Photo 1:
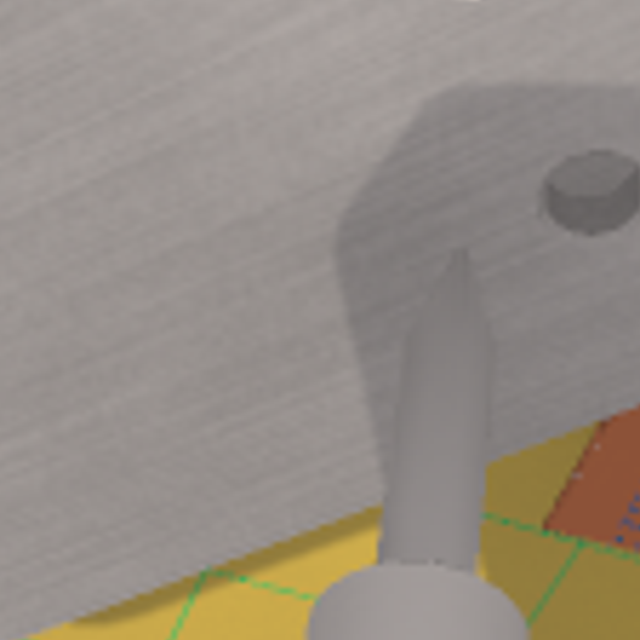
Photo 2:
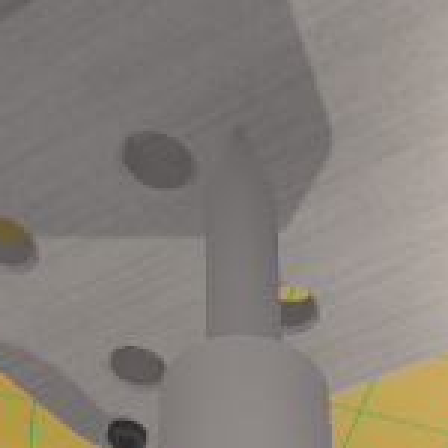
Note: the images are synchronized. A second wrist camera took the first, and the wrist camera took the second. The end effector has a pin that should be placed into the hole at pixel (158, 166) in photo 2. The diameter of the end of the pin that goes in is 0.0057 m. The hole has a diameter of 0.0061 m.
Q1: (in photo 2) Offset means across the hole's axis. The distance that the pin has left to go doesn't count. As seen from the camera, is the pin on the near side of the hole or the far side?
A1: near

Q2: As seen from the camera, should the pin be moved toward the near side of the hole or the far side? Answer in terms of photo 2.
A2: far

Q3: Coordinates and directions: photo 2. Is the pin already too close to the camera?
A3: Yes

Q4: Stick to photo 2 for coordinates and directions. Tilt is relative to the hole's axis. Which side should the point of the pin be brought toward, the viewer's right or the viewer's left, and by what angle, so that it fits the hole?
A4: The viewer's right, 5°

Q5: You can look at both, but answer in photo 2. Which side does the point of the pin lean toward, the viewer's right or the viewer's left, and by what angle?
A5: The viewer's left, 5°

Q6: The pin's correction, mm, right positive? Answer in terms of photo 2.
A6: -6.3 mm

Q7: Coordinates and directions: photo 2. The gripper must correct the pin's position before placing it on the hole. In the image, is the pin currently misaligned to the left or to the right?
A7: To the right

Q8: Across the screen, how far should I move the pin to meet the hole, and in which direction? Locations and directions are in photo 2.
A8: 6.3 mm to the left

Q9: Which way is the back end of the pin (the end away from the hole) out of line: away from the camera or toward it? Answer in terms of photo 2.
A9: Toward it

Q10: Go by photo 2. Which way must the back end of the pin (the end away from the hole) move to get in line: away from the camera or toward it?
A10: Away from the camera

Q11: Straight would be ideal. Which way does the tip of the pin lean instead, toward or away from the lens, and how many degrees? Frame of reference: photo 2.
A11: Away from the lens, 4°
